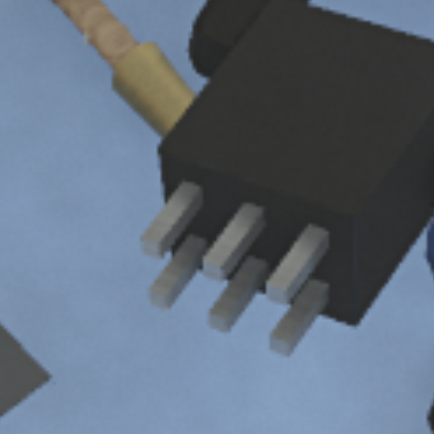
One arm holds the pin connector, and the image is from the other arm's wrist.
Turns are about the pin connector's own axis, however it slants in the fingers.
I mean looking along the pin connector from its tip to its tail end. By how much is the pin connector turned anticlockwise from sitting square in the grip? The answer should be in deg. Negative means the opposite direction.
14
